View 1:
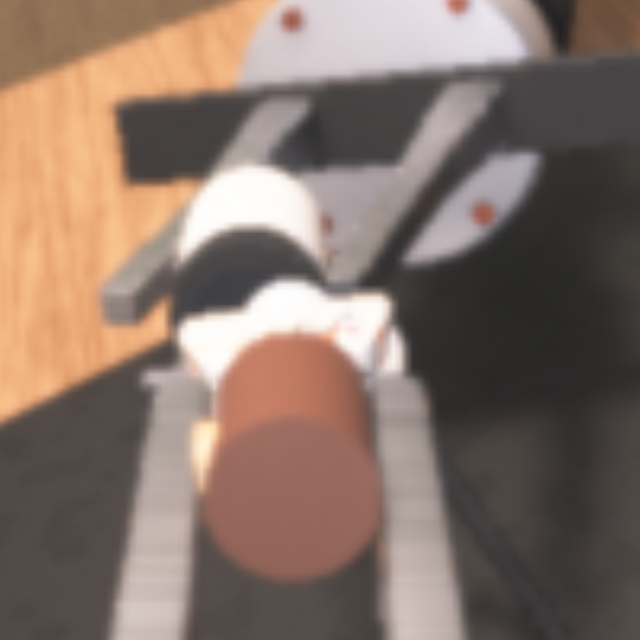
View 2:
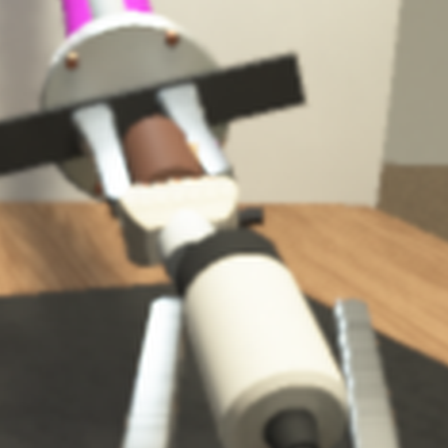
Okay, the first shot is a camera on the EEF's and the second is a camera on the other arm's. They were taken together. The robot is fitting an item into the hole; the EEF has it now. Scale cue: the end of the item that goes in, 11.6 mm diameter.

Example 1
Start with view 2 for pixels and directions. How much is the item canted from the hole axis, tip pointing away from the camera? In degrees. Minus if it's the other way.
0.0
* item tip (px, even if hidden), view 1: (292, 328)
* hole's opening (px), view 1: (248, 318)
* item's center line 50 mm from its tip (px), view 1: (292, 499)
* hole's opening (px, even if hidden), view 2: (228, 273)
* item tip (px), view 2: (194, 264)
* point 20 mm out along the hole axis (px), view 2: (207, 219)
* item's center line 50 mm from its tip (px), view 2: (156, 149)
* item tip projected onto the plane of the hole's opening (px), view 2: (199, 279)
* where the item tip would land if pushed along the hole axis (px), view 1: (292, 316)
